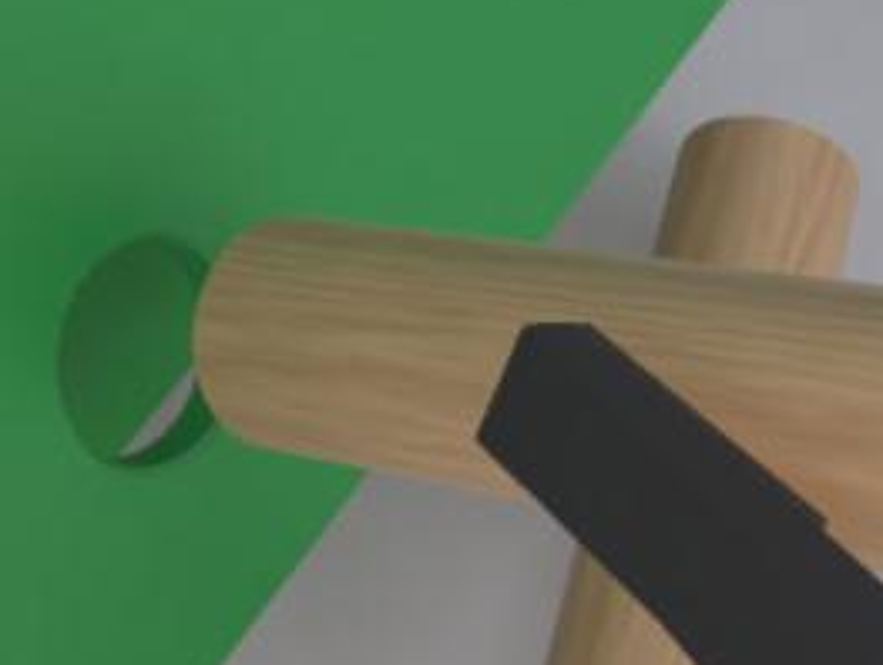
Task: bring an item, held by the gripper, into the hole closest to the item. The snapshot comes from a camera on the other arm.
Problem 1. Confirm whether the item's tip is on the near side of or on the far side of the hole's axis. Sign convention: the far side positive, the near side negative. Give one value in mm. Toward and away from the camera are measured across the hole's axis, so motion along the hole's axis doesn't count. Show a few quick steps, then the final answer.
Leading end at (283, 331), hole at (155, 353)
Gap along the axis ≈ 13.4 mm
Pushed straight in, it lands at (185, 315)
Its miss has a component of 23.4 px to the far side
Scale that way ≈ 8.56 px/mm
Offset = 23.4 / 8.56 = 2.7 mm
Answer: 2.7

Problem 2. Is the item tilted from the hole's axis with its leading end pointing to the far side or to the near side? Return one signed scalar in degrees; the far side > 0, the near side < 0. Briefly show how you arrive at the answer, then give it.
If it were straight, the item would be seen about 42° from end-on
It's seen about 42° from end-on
Its back end leans 42 - 42 = 0°
Answer: 0
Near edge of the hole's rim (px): (64, 339)
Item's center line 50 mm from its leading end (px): (726, 403)
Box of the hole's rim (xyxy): [62, 239, 243, 467]
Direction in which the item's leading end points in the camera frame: [-0.72, -0.13, 0.69]
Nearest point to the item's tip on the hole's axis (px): (253, 371)
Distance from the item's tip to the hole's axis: 4.7 mm
